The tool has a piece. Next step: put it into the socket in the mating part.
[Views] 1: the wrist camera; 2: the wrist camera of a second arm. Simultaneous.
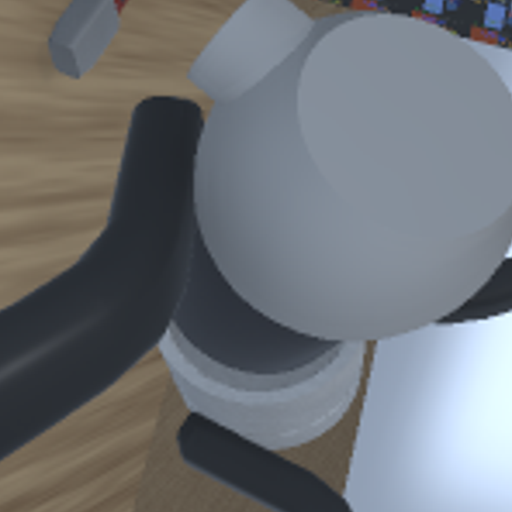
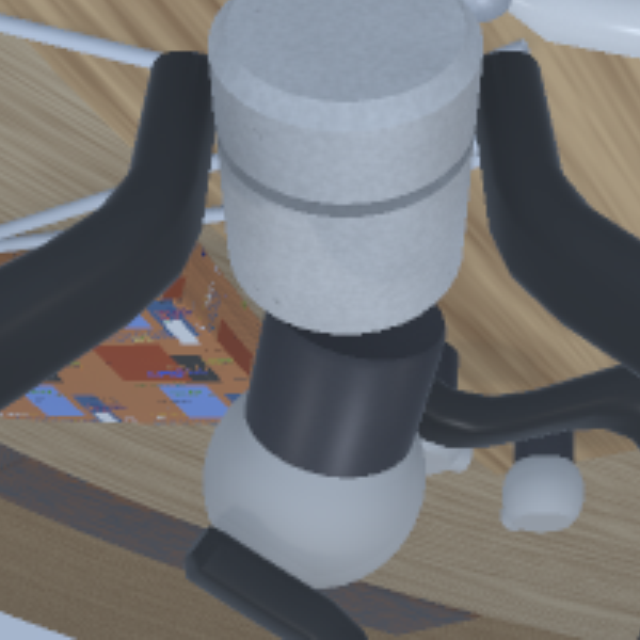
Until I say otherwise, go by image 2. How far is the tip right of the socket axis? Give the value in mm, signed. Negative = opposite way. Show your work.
Tip at (359, 308), socket at (345, 241)
Gap along the axis ≈ 11.8 mm
Pushed straight in, it lands at (360, 246)
Its miss has a component of 15.0 px right
Scale that way ≈ 8.75 px/mm
Offset = 15.0 / 8.75 = 1.7 mm
=> 1.7
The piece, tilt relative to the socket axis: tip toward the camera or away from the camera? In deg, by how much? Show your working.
Tip at (359, 308)
30 mm back along its center line: (313, 480)
If it were straight, that would be at (357, 431)
The difference has a component of 56.4 px toward the camera
At about 5.99 px/mm, that's 56.4 / 5.99 = 9.4 mm
Its rear end leans asin(9.4 / 30) = 18° that way, so its tip points away from the camera
=> away, 18 deg
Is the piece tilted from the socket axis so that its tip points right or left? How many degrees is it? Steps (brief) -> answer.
Tip at (359, 308)
30 mm back along its center line: (313, 480)
If it were straight, that would be at (357, 431)
The difference has a component of 42.8 px left
At about 7.29 px/mm, that's 42.8 / 7.29 = 5.9 mm
Its rear end leans asin(5.9 / 30) = 11° that way, so its tip points right
=> right, 11 deg
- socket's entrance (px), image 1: (258, 298)
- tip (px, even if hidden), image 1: (253, 282)
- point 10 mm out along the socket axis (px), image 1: (254, 271)
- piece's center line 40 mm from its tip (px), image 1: (408, 129)
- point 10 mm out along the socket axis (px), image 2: (345, 294)
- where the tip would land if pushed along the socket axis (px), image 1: (257, 312)
